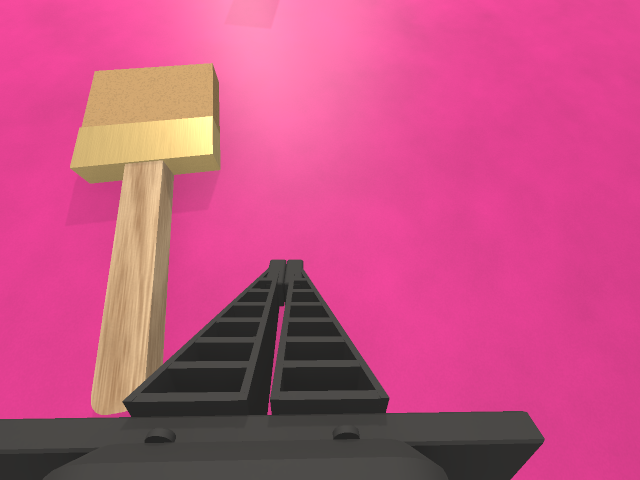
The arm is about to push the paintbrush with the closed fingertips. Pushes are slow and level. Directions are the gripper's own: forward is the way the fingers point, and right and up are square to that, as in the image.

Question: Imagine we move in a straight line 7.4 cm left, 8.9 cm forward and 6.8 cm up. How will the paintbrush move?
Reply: It slides, and turns counterclockwise by about 35° (seen from above).

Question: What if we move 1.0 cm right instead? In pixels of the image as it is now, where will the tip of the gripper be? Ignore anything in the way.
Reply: (309, 270)

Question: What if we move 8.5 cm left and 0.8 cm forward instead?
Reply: (100, 259)

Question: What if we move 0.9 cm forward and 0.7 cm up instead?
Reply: (288, 247)

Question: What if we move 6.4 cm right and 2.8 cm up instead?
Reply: (447, 213)
